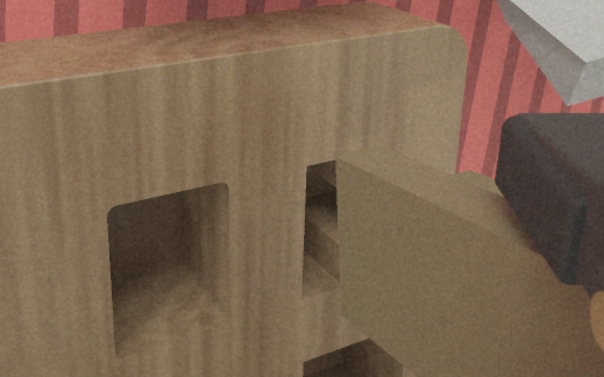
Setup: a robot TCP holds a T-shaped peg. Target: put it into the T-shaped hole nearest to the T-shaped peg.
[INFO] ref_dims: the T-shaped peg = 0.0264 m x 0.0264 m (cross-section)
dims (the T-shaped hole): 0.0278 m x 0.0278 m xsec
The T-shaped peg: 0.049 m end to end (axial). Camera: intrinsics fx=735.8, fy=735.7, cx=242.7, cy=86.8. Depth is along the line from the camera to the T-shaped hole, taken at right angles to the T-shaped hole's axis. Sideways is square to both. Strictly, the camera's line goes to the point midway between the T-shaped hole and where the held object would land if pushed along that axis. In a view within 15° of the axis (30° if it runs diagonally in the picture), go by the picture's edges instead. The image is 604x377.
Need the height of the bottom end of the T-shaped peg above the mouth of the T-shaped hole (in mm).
18.5
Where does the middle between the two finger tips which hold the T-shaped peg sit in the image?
(577, 284)
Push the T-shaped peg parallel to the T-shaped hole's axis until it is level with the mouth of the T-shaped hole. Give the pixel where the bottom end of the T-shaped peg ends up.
(337, 170)
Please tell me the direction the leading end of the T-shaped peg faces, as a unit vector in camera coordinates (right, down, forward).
[-0.46, -0.19, 0.87]
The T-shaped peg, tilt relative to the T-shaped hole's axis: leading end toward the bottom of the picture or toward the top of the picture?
down
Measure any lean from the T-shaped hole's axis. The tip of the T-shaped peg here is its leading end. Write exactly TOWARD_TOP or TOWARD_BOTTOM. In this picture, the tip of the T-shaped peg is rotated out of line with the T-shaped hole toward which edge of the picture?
TOWARD_BOTTOM
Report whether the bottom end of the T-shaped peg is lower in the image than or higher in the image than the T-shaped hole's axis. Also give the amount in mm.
4.3 mm higher
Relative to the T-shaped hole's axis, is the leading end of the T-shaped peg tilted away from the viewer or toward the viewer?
away
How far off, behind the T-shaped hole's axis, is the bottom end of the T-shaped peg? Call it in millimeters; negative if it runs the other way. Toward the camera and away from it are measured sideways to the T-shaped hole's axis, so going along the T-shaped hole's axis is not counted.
-13.1
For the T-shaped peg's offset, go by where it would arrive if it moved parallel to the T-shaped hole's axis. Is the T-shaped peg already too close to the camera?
Yes
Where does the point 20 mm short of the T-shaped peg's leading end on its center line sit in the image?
(495, 264)
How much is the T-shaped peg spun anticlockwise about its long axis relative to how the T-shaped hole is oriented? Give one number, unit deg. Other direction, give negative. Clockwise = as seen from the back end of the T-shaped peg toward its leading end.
1
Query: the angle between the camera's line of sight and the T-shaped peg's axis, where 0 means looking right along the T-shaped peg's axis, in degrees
45
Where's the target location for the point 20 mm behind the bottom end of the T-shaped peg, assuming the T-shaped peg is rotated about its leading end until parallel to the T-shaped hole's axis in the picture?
(494, 277)
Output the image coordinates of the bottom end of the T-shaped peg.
(402, 214)
